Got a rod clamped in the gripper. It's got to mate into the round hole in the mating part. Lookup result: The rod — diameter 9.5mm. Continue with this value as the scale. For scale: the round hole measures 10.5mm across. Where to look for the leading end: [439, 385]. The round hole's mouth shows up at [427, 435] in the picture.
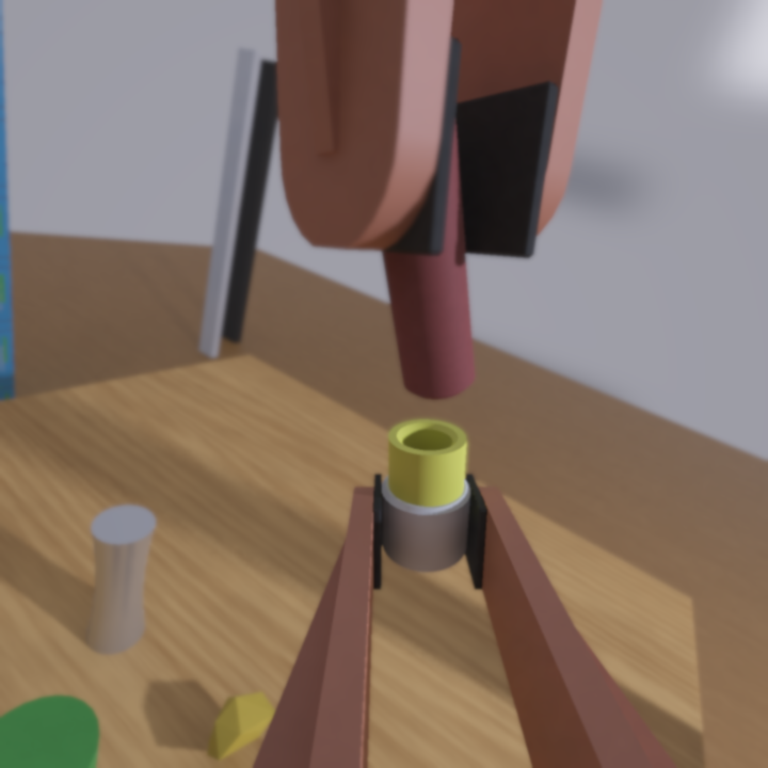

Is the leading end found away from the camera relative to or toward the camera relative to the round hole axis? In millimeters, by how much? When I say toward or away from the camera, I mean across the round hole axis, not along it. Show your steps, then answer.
Leading end at [439, 385], round hole at [427, 435]
Gap along the axis ≈ 21.7 mm
Pushed straight in, it lands at [433, 520]
Its miss has a component of 82.4 px toward the camera
Scale that way ≈ 2.98 px/mm
Offset = 82.4 / 2.98 = 27.7 mm
Final answer: toward, 27.7 mm

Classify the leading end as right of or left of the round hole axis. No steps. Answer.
right

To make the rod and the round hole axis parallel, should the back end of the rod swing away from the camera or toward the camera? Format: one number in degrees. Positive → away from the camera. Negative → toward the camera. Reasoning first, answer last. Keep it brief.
Leading end at [439, 385]
10 mm back along its center line: [430, 314]
If it were straight, that would be at [442, 310]
The difference has a component of 2.7 px toward the camera
At about 1.67 px/mm, that's 2.7 / 1.67 = 1.6 mm
Its back end leans asin(1.6 / 10) = 9° that way, so its leading end points away from the camera
Final answer: 9

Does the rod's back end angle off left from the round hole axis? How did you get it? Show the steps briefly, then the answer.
Leading end at [439, 385]
10 mm back along its center line: [430, 314]
If it were straight, that would be at [442, 310]
The difference has a component of 11.5 px left
At about 8.14 px/mm, that's 11.5 / 8.14 = 1.4 mm
Its back end leans asin(1.4 / 10) = 8° that way, so its leading end points right
Final answer: yes
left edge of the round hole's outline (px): [401, 434]
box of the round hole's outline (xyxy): [402, 424, 452, 448]
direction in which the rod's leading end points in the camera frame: [0.16, 0.86, 0.48]
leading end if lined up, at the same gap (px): [430, 332]
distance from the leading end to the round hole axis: 27.7 mm
